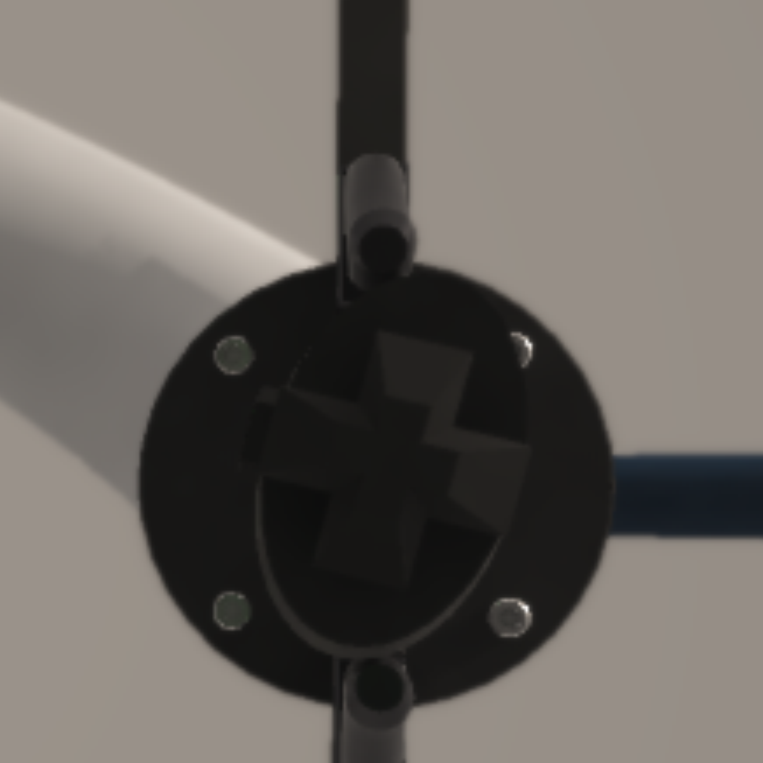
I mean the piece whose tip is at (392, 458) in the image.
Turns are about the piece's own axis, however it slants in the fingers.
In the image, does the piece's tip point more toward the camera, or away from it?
toward
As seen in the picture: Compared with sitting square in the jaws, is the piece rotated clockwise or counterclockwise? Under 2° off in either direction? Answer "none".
clockwise
